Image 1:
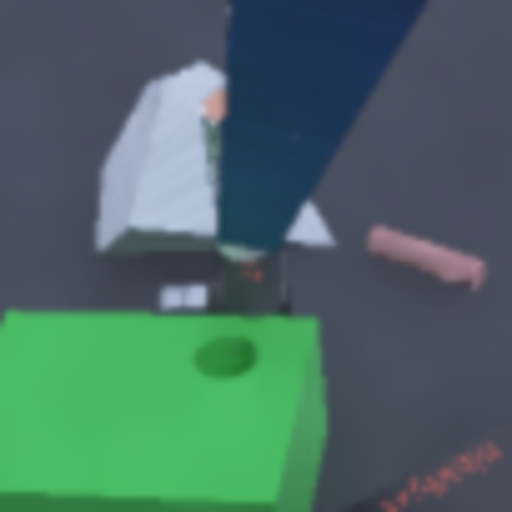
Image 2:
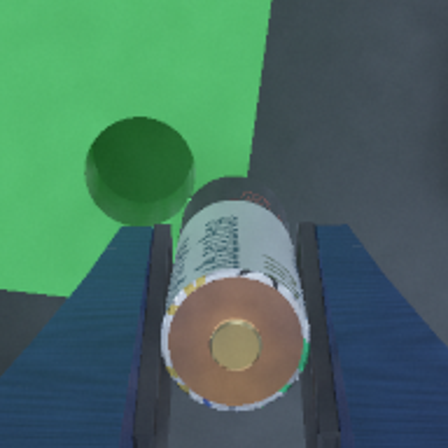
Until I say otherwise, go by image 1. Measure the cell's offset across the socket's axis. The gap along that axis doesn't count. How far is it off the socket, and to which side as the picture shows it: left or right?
8.2 mm to the right
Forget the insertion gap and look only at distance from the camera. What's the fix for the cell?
Move it toward the camera.
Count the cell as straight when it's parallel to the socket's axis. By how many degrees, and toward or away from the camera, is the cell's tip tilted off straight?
3 degrees, away from the camera.
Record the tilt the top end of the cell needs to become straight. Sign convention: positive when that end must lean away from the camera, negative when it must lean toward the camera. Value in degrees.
3°
